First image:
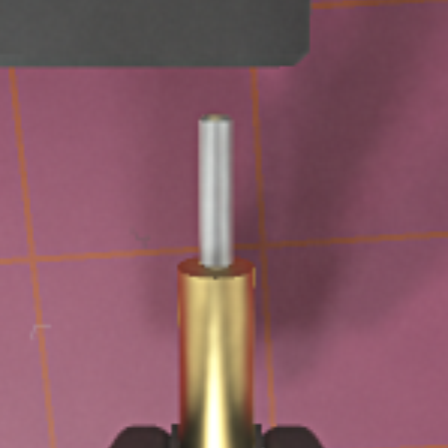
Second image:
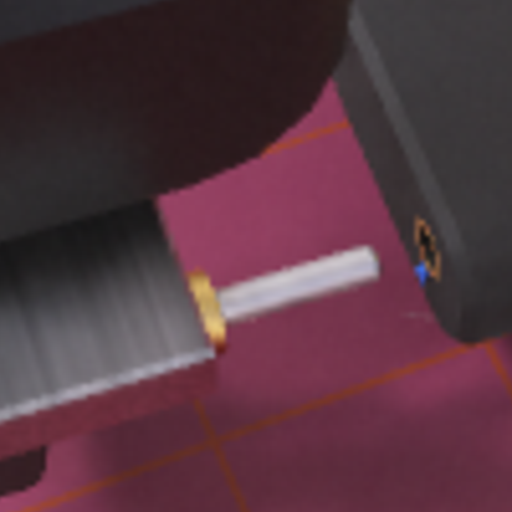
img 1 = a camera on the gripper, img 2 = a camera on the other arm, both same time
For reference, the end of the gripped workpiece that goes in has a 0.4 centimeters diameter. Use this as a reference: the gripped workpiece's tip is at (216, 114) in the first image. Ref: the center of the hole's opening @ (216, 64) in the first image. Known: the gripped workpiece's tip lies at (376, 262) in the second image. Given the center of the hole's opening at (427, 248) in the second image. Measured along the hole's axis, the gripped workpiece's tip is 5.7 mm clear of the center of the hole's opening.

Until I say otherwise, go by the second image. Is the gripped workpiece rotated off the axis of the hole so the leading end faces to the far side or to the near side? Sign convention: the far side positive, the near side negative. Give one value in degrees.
0.0
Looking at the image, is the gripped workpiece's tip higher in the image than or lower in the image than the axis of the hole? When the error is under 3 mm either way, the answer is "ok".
ok
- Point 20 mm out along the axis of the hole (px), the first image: (216, 236)
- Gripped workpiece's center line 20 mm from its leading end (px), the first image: (216, 282)
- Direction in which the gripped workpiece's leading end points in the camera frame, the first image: [0.00, -0.98, -0.18]
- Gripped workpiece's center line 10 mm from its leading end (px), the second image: (286, 289)
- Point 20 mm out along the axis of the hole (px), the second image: (246, 301)
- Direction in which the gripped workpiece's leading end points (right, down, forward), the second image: [0.94, -0.26, 0.20]
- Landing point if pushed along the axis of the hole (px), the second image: (427, 247)
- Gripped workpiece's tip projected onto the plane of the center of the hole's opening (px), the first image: (216, 64)
